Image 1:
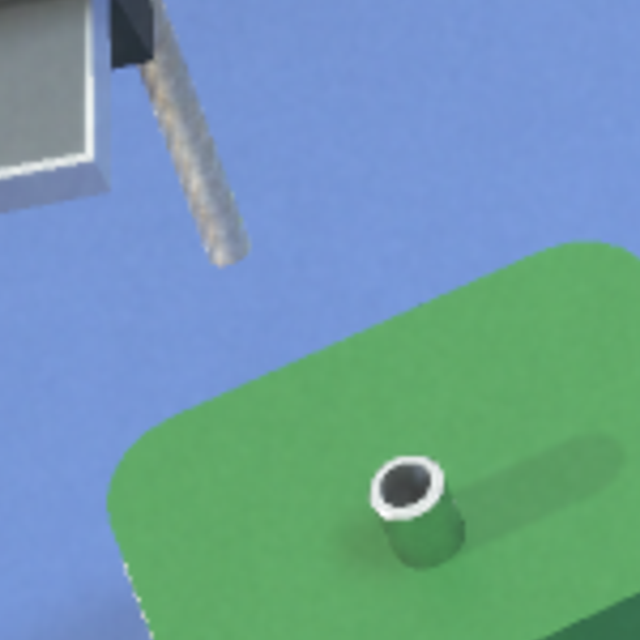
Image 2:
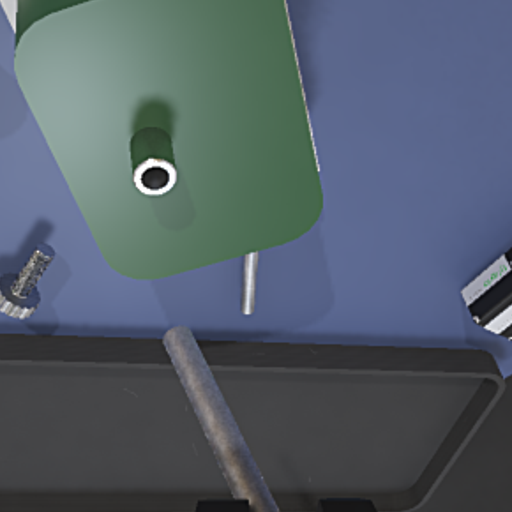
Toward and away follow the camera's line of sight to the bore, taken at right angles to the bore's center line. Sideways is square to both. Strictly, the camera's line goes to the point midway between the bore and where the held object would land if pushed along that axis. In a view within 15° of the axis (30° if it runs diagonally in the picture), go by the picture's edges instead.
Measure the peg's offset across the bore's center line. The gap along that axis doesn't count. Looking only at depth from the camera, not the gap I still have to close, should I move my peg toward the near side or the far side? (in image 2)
Toward the far side.
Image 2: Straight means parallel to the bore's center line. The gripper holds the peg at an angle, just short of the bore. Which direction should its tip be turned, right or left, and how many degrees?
Right, 13.6 degrees
